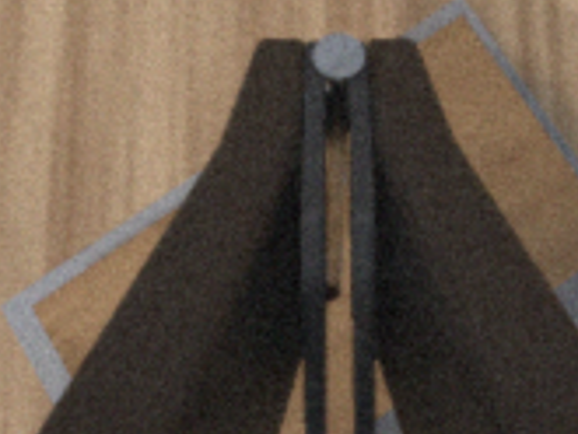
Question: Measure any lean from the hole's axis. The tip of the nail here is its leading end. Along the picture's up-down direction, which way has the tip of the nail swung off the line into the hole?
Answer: Downward
